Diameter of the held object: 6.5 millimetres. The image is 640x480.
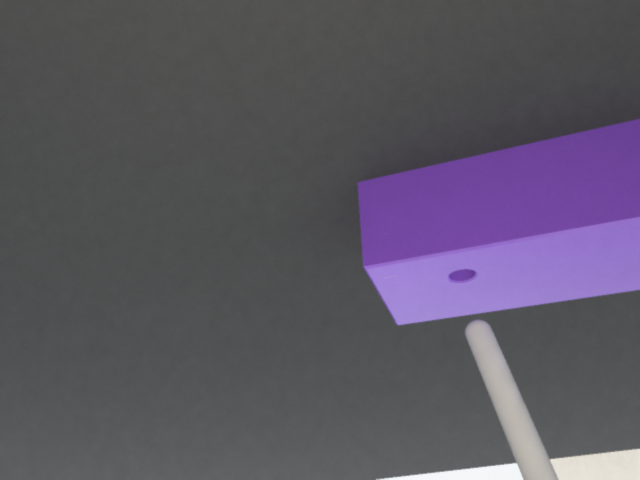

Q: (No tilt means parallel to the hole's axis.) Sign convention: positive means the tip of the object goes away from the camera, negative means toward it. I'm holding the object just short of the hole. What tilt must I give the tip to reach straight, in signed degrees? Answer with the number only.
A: -8
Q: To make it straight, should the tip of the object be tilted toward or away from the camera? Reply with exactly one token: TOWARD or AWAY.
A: TOWARD
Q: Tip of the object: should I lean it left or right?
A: Right.
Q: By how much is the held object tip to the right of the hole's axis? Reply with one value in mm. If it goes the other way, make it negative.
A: 0.9
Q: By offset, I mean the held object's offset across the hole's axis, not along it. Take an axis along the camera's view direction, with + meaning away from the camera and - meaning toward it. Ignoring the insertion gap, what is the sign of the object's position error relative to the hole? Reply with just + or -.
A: +
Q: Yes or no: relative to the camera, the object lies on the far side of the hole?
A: Yes
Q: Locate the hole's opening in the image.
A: [462, 276]
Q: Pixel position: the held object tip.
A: [474, 322]
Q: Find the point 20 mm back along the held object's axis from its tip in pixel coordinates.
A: [505, 395]
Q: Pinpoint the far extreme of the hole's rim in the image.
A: [463, 282]
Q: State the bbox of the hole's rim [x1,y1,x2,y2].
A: [448, 269, 475, 282]
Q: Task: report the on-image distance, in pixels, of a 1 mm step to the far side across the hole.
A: 1.7
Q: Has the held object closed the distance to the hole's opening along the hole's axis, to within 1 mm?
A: No
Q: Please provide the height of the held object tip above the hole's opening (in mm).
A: 12.0 mm
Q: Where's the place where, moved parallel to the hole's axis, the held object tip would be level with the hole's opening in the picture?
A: [466, 279]
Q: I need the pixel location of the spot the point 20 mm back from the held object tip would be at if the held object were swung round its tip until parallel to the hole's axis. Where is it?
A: [488, 402]
